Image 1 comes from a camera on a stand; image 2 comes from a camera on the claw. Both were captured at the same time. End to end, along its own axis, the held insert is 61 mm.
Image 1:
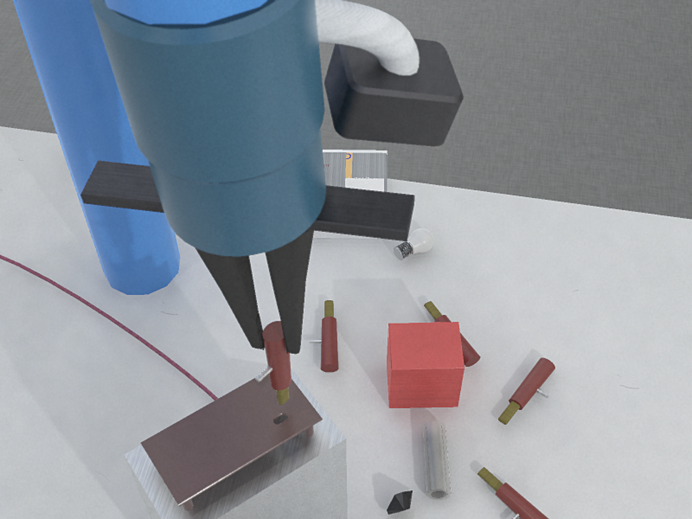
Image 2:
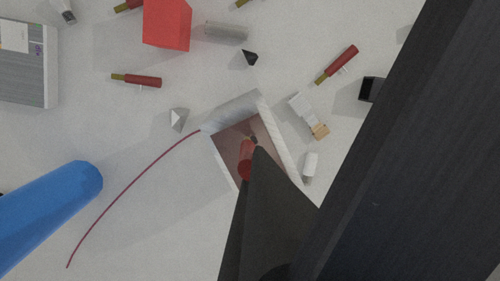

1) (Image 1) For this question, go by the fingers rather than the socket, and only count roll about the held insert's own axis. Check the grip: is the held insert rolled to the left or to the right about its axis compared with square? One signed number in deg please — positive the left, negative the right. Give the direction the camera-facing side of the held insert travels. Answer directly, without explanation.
30
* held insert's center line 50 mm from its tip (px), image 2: (248, 163)
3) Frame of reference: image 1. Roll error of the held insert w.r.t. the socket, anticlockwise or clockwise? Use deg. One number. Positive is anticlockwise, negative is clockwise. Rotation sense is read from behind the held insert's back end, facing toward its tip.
14
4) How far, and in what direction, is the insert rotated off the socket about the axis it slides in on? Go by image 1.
14 degrees counterclockwise
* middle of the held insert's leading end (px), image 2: (248, 140)
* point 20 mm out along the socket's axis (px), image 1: (278, 398)
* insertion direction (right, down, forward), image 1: [0.01, 0.65, 0.76]
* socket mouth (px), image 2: (253, 140)
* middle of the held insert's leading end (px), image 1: (283, 399)
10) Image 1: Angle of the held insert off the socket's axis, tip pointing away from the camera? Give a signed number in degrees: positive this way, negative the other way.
0
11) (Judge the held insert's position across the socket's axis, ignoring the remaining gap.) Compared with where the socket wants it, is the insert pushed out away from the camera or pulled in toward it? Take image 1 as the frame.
Pushed out
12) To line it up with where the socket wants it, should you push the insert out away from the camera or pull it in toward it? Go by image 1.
Pull in
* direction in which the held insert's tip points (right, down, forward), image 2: [0.01, -0.26, 0.97]
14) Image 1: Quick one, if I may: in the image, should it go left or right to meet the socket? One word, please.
left
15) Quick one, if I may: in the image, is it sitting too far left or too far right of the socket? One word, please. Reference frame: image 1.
right
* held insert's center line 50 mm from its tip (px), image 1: (277, 344)
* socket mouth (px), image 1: (280, 418)
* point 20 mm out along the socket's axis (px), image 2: (254, 147)
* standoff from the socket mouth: 10.3 mm
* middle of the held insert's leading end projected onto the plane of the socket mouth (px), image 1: (284, 410)
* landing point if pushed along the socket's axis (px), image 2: (247, 136)
